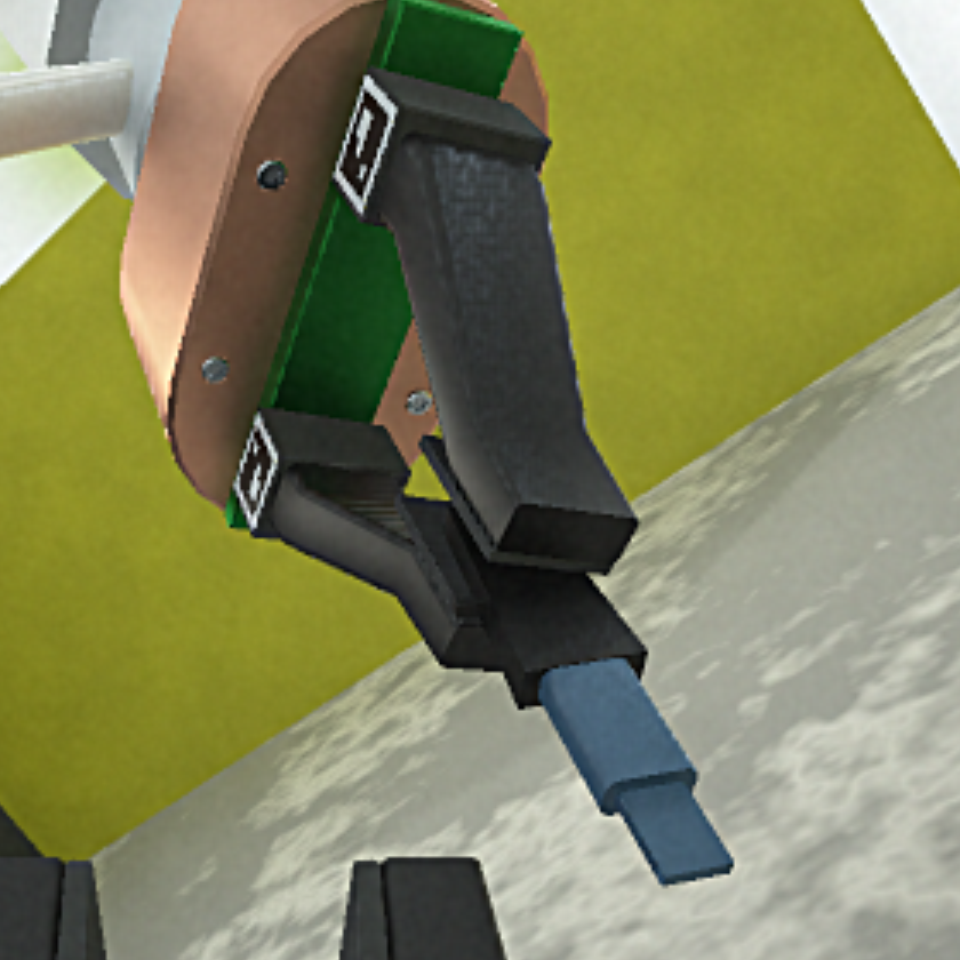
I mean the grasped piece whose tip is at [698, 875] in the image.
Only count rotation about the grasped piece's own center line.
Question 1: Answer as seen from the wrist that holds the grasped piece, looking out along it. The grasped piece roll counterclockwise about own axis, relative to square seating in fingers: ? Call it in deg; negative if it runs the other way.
-18
